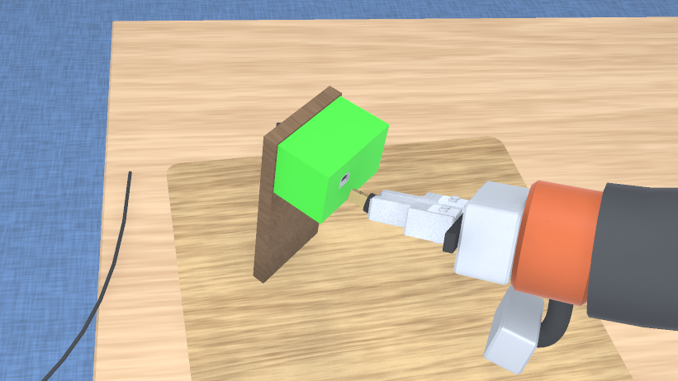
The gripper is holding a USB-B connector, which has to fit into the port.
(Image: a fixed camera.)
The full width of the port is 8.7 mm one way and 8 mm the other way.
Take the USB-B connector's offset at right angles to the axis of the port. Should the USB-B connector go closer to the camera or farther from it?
Closer

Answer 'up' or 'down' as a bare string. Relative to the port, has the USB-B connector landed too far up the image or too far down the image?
down

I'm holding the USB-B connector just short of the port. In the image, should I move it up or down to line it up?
up

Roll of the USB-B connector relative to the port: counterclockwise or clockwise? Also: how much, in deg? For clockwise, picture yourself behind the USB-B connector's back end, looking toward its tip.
Hard to tell from this view: probably between 39° clockwise and 1° clockwise. A closer look or another angle would help.
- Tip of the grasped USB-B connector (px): (350, 194)
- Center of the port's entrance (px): (344, 179)
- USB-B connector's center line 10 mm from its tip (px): (364, 200)
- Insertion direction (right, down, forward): [-0.77, -0.51, 0.38]
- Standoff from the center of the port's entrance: 5 mm
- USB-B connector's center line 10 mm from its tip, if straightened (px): (363, 202)
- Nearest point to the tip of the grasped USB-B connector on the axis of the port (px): (351, 183)
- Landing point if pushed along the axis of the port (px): (344, 189)
